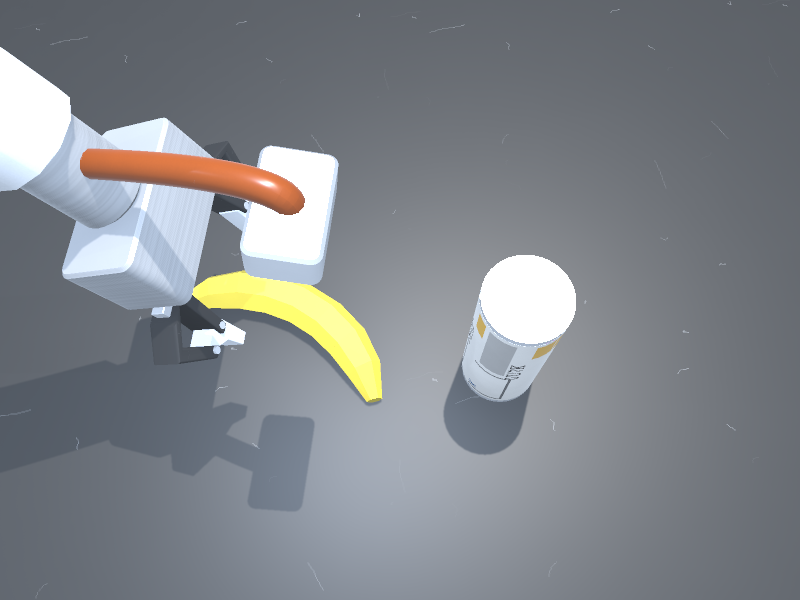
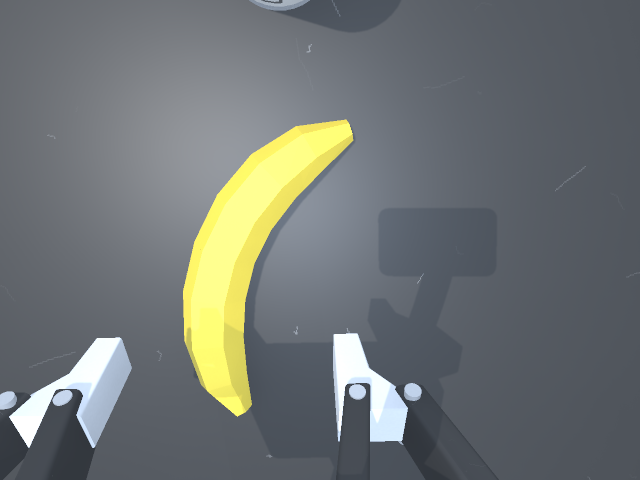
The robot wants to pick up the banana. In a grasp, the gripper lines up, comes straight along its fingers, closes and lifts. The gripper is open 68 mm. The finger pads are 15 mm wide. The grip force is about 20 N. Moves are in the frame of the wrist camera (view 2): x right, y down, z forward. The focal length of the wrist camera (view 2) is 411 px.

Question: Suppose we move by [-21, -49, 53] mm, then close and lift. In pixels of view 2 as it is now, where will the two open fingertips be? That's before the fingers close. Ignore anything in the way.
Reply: [135, 215] and [284, 214]

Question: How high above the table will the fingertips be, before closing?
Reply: 30 mm

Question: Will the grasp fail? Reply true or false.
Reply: true

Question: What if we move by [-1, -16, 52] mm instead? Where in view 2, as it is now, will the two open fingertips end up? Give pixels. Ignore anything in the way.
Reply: [178, 286] and [327, 284]

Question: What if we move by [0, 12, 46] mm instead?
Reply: [176, 351] and [329, 348]

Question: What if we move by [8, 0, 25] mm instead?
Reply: [178, 336] and [352, 333]

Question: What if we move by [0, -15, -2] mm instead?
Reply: [124, 309] and [333, 306]

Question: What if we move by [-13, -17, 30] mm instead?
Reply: [129, 290] and [299, 287]

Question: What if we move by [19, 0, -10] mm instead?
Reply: [174, 362] and [396, 358]

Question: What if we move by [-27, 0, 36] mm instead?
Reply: [102, 330] and [266, 327]

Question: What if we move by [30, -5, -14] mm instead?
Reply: [207, 351] and [435, 346]
